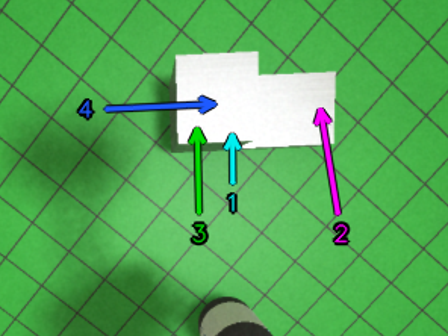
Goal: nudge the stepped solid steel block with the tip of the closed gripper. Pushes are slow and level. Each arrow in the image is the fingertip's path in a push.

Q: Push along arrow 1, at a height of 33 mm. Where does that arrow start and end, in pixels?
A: From (232, 182) to (232, 135)

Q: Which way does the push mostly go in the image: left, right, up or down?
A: up

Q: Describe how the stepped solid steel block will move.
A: It slides along with almost no turn.
